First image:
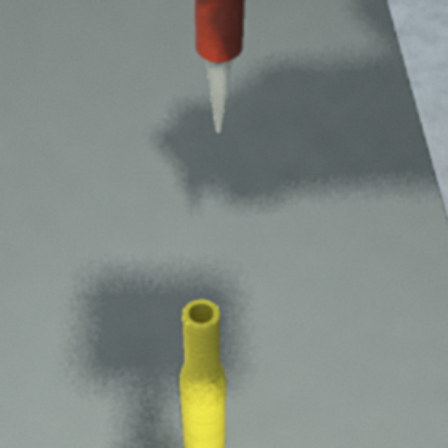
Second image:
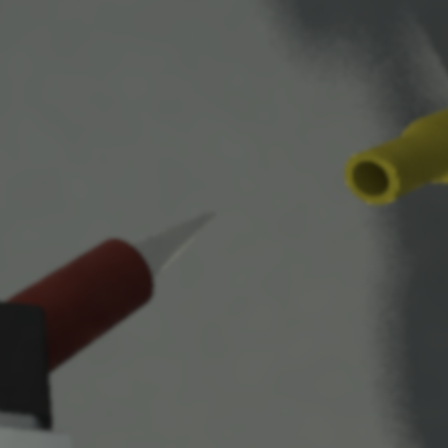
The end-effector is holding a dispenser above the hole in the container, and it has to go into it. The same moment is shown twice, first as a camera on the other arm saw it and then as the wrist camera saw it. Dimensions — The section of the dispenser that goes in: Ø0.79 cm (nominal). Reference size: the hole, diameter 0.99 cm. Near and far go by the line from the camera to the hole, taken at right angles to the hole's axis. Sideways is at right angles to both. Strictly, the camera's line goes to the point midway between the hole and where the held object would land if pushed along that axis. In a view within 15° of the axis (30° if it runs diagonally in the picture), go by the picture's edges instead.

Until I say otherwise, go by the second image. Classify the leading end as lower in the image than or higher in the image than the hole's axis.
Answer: higher
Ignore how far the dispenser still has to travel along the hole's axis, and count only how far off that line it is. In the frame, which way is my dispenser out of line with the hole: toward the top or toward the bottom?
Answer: top
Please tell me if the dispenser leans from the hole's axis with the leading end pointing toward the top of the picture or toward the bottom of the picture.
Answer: up
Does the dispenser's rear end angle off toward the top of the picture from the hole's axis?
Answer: no
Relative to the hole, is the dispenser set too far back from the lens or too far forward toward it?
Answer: Too far forward toward the lens, 7.9 mm.
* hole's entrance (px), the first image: (201, 313)
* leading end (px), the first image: (218, 130)
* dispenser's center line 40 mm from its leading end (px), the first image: (219, 11)
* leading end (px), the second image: (212, 214)
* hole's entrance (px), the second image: (370, 178)
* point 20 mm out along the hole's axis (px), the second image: (333, 194)
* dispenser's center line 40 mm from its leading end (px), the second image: (88, 296)
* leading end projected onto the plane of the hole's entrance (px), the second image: (383, 147)
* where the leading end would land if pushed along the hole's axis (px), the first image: (217, 298)
